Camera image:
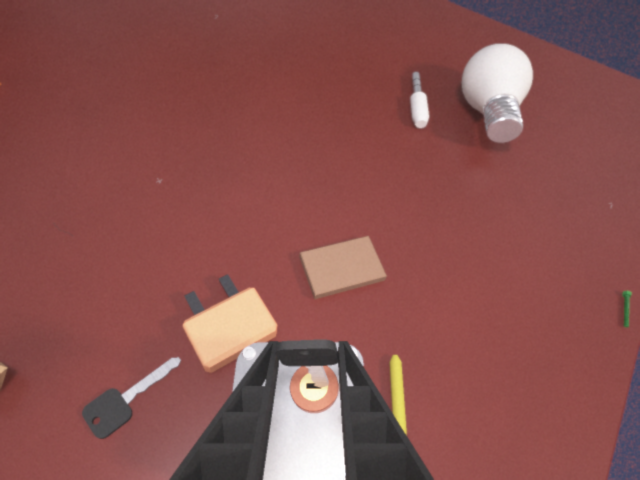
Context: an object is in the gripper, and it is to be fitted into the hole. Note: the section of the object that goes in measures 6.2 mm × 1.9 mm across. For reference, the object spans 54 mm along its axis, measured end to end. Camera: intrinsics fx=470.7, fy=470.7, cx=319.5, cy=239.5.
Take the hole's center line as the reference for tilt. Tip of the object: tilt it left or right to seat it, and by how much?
Left by 2°
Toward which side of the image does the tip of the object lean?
Right
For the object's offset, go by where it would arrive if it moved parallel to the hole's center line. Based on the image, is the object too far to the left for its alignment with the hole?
No
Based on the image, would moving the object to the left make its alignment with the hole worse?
No
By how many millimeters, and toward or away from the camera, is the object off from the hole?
2.8 mm toward the camera.
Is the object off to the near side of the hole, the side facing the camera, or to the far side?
near
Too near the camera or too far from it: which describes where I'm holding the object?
Too near the camera.
